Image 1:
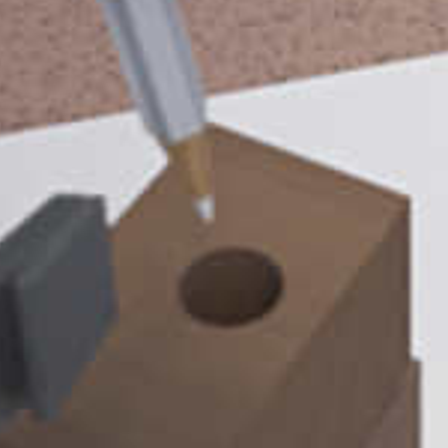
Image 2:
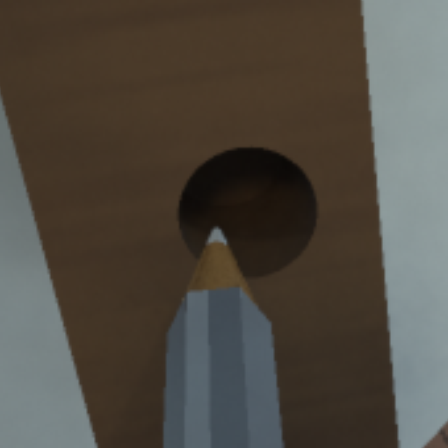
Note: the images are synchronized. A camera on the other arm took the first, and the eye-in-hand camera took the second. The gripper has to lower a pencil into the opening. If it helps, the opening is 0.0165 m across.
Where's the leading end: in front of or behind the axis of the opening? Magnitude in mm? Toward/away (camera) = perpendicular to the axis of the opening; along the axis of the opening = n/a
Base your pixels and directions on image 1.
Behind, 5.2 mm
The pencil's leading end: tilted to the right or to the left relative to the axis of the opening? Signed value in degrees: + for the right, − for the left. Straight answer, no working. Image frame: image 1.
+7
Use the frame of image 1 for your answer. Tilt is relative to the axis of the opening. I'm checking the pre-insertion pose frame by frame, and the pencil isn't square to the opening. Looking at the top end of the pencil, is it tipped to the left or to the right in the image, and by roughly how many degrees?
To the left, about 7°
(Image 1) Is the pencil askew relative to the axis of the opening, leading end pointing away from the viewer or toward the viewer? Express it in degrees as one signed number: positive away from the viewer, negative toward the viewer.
-2
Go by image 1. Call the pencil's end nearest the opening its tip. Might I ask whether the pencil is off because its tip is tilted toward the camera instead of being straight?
Yes
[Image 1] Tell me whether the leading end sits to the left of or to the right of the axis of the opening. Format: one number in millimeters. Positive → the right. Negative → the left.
-1.7
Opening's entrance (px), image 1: (230, 286)
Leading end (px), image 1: (209, 218)
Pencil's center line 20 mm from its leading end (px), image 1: (177, 120)
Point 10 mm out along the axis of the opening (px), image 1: (224, 242)
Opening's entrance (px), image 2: (248, 214)
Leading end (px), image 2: (216, 232)
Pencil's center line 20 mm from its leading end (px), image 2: (219, 327)
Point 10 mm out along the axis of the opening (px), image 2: (262, 249)
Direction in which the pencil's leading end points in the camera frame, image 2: [-0.15, -0.60, 0.78]
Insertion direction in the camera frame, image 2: [-0.27, -0.55, 0.79]
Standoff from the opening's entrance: 10.2 mm
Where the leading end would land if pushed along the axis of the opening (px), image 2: (205, 197)
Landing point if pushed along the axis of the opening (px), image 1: (216, 263)
